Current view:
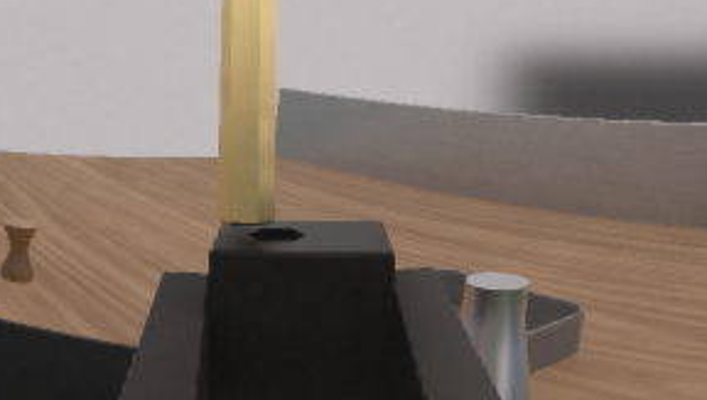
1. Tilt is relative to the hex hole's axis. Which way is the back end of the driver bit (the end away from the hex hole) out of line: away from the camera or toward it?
Away from the camera

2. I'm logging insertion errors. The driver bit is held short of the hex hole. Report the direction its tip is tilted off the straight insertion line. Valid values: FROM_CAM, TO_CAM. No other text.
TO_CAM

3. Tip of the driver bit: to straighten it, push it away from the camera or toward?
Away

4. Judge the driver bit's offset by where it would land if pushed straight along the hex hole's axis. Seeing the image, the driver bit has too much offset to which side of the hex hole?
The left

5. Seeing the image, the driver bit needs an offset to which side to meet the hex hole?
The right
